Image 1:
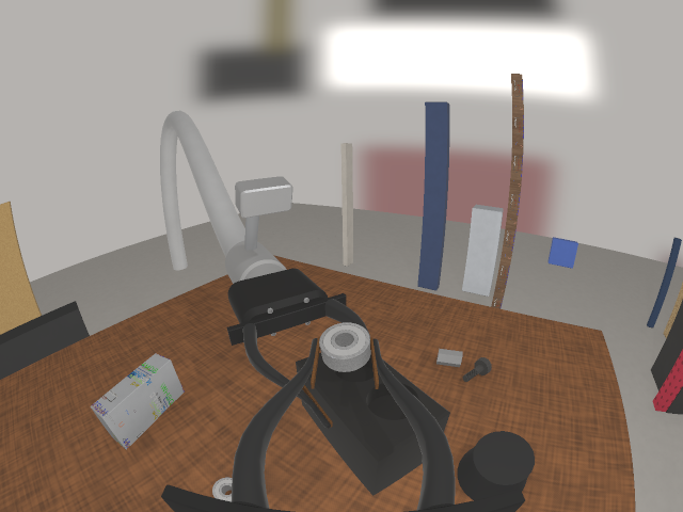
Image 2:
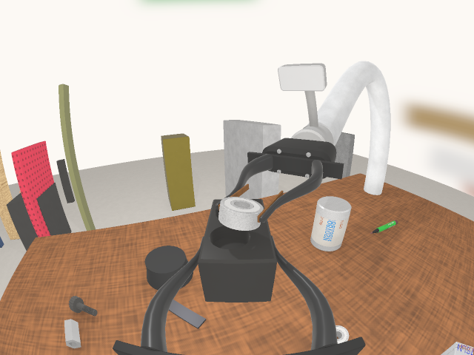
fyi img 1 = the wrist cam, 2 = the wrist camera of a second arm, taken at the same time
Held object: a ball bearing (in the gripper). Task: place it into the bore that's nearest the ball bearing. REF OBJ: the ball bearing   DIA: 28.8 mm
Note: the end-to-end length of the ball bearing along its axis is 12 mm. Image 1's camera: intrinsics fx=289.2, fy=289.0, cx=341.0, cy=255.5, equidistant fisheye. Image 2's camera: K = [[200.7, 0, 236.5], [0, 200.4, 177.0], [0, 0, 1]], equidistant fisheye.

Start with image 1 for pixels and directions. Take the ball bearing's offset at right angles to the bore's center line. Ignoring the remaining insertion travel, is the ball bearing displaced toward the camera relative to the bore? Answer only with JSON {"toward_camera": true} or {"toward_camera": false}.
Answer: {"toward_camera": true}
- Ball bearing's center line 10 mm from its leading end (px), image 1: (344, 341)
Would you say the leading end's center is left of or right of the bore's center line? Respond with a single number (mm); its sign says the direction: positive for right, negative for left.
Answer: -6.0
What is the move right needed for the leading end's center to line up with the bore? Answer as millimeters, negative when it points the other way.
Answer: 6.0
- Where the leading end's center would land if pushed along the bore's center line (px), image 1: (346, 370)
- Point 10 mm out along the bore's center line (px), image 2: (229, 224)
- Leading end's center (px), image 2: (239, 220)
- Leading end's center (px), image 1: (346, 352)
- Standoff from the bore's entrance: 13.9 mm
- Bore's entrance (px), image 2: (229, 236)
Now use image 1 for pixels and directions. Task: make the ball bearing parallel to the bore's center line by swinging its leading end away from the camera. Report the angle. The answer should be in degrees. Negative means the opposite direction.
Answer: -10
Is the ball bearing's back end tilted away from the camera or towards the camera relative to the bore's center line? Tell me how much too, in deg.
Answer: Towards, 10°
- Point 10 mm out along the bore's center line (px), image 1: (356, 353)
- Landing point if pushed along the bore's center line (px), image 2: (239, 236)
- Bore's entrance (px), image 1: (356, 366)
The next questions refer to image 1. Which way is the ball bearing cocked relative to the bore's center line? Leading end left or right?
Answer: Right
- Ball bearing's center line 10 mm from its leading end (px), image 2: (241, 206)
